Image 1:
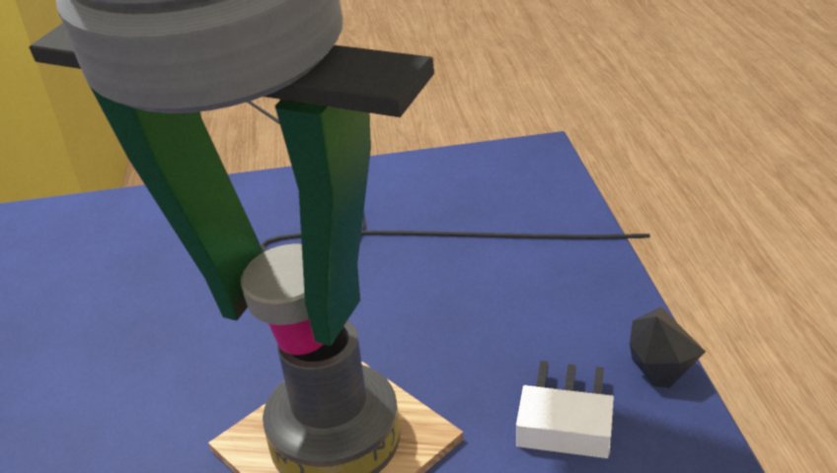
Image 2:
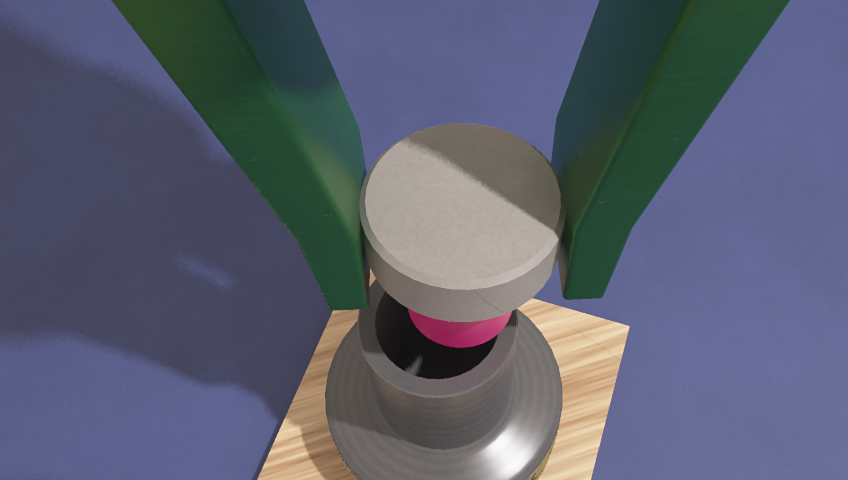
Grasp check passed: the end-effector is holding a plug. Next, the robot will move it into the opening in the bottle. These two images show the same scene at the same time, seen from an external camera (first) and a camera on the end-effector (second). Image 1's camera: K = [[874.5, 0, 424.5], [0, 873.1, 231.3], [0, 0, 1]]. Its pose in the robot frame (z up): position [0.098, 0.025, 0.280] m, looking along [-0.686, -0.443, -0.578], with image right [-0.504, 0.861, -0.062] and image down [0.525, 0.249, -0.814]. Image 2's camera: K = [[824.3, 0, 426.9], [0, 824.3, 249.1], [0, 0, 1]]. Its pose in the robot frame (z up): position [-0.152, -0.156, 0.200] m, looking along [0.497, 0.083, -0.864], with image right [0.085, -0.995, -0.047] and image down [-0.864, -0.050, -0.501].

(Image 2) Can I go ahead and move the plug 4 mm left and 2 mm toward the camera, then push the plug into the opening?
Not yet. Tilt the plug's top 3 degrees toward the camera, pivoting on its bottom. Then make that move, and push it straight in.
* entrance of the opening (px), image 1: (317, 340)
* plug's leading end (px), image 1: (303, 335)
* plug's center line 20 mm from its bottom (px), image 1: (292, 295)
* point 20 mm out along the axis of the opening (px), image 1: (310, 299)
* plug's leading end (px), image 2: (459, 300)
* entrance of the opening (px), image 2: (437, 320)
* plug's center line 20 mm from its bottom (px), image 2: (461, 240)
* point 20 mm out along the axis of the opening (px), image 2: (432, 269)
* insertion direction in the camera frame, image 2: [0.05, 0.50, 0.86]
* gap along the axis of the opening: 3 mm
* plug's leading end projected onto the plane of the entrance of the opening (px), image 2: (460, 307)
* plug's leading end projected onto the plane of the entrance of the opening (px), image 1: (304, 341)
